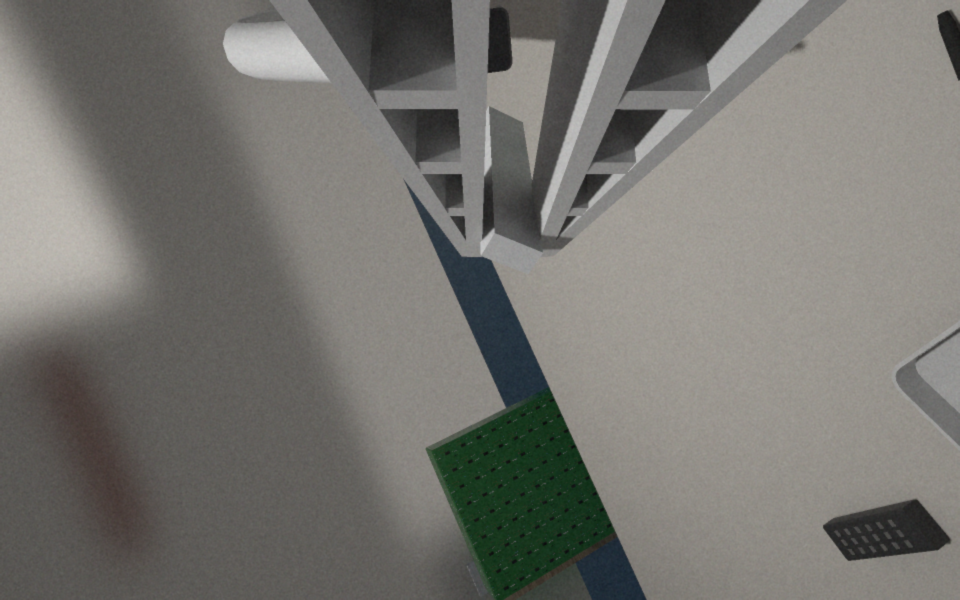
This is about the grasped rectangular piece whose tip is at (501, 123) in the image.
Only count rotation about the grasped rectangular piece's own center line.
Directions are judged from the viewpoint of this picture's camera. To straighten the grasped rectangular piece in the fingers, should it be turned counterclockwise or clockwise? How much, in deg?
counterclockwise, 26°
